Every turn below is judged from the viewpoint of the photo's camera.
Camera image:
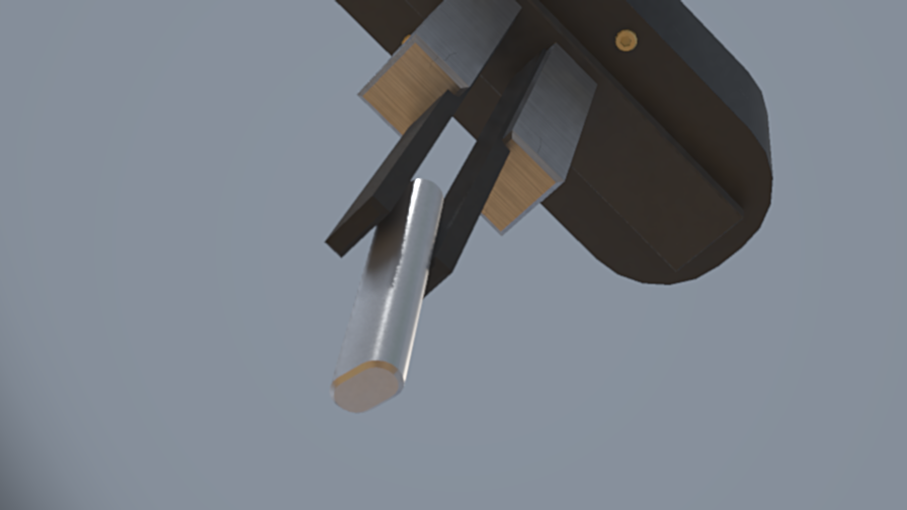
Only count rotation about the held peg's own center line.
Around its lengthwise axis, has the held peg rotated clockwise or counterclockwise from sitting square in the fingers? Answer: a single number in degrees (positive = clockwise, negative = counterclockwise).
10.1
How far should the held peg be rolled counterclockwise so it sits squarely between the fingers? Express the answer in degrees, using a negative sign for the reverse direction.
10.1
